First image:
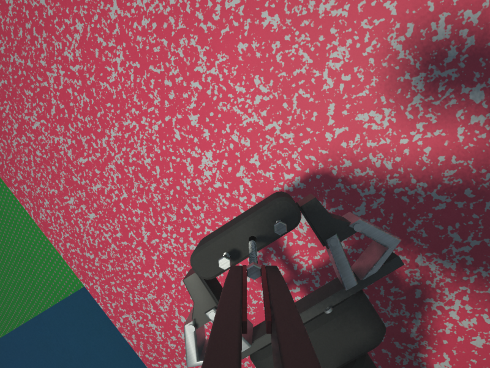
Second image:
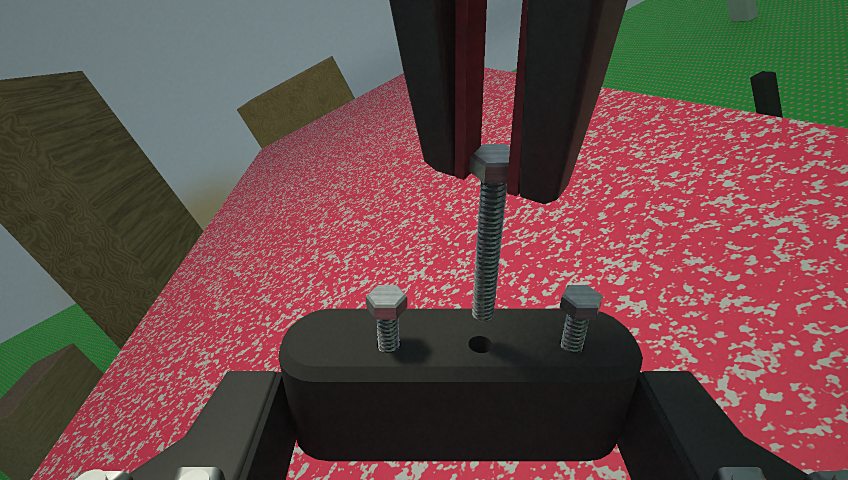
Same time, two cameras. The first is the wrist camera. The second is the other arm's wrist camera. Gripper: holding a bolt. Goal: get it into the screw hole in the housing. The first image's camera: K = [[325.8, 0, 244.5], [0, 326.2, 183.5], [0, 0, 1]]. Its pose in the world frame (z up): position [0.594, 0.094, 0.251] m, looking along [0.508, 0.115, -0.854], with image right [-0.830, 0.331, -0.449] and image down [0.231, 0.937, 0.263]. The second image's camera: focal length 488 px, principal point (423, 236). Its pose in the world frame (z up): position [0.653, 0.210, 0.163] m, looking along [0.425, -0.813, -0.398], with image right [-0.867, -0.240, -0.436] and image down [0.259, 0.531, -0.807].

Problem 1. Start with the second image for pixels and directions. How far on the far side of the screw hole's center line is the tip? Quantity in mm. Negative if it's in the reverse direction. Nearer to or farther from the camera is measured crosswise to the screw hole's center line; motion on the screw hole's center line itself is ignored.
0.0
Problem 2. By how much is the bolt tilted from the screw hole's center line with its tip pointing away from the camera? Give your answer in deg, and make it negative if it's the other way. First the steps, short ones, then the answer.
Tip at (482, 314)
30 mm back along its center line: (495, 166)
If it were straight, that would be at (495, 156)
The difference has a component of 8.8 px closer to the camera
At about 2.7 px/mm, that's 8.8 / 2.7 = 3.3 mm
Its back end leans asin(3.3 / 30) = 6° that way, so its tip points farther from the camera
Answer: 6
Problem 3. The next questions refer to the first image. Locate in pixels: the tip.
(252, 243)
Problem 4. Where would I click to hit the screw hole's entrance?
(252, 240)
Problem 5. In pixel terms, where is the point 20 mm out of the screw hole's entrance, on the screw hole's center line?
(251, 251)
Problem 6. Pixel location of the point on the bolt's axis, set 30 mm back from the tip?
(253, 270)
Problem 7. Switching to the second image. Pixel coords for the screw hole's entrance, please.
(480, 344)
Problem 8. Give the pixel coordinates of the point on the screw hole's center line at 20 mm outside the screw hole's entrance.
(487, 254)
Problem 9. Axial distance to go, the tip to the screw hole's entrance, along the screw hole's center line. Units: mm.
7.1 mm
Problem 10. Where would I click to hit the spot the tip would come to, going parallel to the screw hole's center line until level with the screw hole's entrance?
(480, 344)
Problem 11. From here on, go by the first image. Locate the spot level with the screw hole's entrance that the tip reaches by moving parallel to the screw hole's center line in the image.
(252, 240)
